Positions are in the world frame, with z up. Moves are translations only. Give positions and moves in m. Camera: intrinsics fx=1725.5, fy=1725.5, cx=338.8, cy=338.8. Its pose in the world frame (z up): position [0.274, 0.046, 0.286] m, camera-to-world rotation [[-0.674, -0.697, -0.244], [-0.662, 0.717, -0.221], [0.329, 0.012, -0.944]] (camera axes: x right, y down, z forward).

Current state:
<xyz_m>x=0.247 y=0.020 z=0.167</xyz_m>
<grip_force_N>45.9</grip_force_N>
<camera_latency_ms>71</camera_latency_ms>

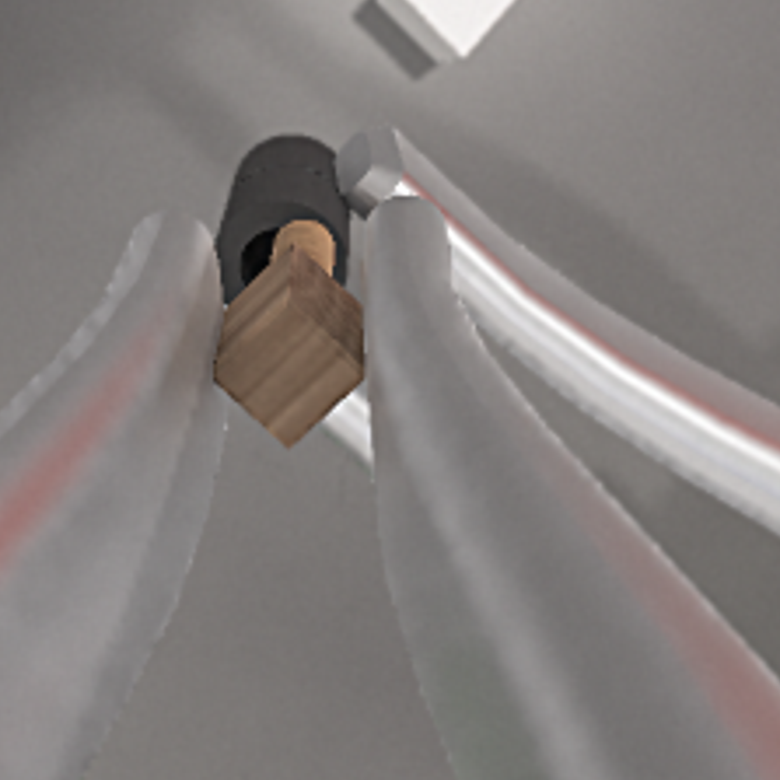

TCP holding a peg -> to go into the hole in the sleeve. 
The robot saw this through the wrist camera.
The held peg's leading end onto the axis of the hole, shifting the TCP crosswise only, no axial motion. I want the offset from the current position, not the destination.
x=0.000 y=0.003 z=-0.001
